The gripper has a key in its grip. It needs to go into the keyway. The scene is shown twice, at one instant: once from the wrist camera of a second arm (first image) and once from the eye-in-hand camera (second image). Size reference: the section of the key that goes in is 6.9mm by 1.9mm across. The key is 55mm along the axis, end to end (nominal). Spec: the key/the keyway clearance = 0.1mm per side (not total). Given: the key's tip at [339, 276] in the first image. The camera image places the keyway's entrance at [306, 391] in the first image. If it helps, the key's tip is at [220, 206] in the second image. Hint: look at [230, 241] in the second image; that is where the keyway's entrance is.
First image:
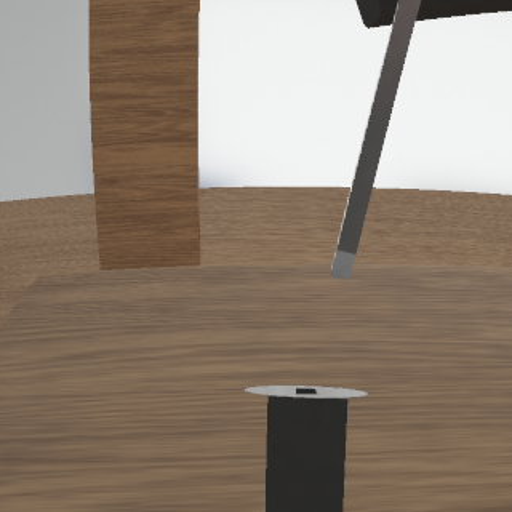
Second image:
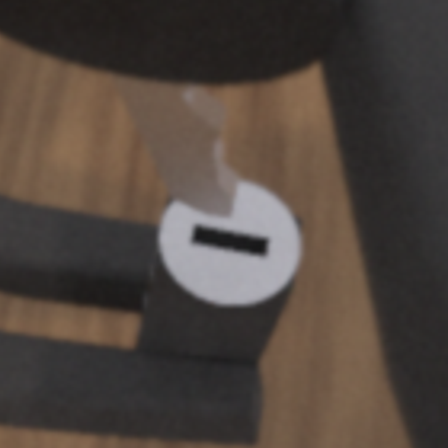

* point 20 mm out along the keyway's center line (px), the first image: [314, 202]
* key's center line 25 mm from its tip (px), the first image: [398, 38]
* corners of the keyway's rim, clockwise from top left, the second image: [193, 223], [270, 238], [267, 258], [189, 243]
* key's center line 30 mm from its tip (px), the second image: [159, 59]
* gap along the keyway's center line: 12.0 mm
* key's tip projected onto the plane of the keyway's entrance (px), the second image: [203, 263]
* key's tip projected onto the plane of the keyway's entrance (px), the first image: [334, 394]
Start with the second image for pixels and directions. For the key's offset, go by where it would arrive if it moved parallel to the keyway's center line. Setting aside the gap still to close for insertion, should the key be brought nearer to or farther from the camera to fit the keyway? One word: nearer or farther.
farther
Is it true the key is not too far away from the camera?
Yes
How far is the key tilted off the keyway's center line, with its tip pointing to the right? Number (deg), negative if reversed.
12
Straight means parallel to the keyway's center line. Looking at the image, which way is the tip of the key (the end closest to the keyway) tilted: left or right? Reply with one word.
right
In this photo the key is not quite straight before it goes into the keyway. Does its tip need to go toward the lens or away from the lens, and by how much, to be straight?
Toward the lens, 12°
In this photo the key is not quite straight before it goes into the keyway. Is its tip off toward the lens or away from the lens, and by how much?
Away from the lens, 12°
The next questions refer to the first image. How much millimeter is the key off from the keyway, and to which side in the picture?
2.9 mm to the right
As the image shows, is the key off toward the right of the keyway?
Yes
